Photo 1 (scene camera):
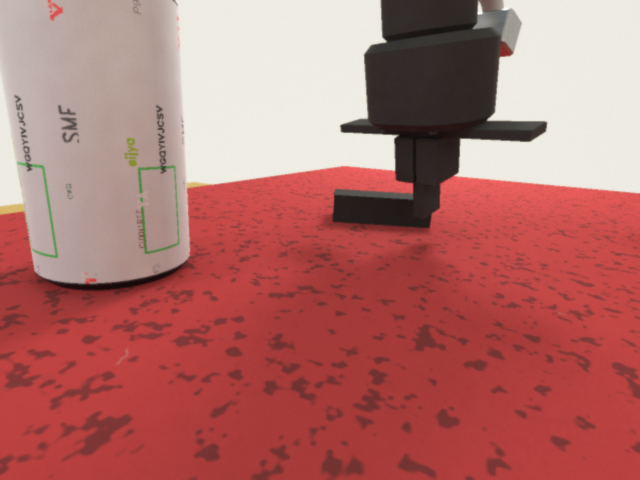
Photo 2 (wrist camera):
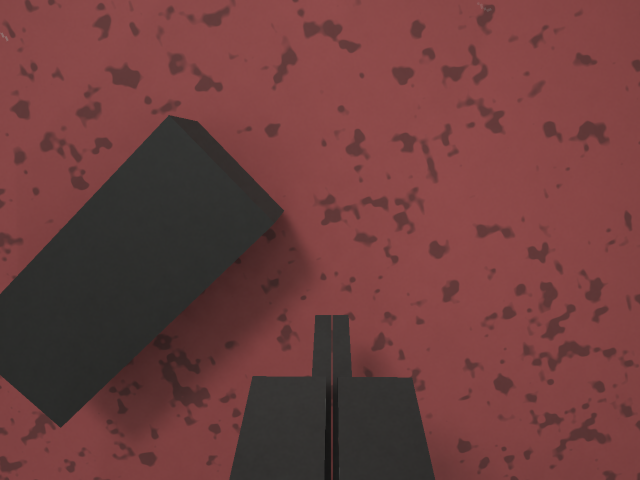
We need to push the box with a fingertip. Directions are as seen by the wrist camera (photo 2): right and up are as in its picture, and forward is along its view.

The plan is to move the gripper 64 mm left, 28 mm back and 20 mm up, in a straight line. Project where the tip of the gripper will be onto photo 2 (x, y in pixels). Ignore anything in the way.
(7, 277)

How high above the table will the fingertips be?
44 mm

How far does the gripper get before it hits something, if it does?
All the way
